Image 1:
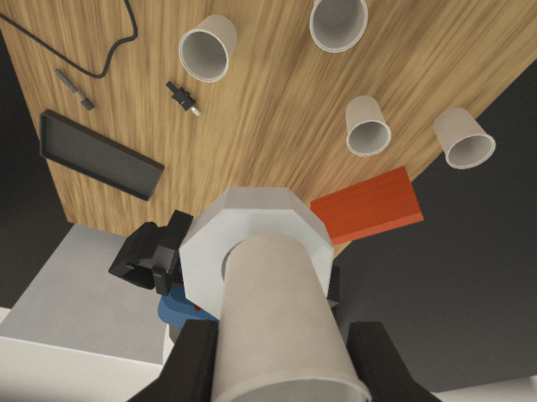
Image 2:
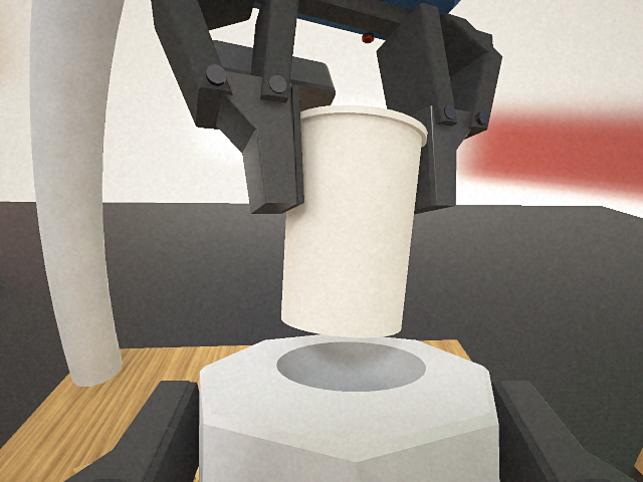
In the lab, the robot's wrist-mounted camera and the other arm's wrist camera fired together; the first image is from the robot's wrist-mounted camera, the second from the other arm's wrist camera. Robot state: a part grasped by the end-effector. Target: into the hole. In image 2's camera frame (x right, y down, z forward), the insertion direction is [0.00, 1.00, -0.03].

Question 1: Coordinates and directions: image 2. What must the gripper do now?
Tilt the part's tail end 5 degrees left, pivoting on its tip. Move the part 3 mm right and 10 mm to the near side. Then push it straight in.
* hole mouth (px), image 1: (264, 271)
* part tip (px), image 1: (268, 267)
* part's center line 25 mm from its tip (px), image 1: (274, 313)
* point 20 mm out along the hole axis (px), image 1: (264, 302)
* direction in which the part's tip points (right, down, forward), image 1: [-0.11, -0.48, 0.87]
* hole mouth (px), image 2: (350, 361)
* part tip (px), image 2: (340, 321)
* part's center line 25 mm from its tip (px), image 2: (346, 245)
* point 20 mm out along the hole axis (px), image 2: (350, 293)
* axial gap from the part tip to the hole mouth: 10 mm
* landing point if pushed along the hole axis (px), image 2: (340, 351)
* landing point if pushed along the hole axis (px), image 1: (268, 254)
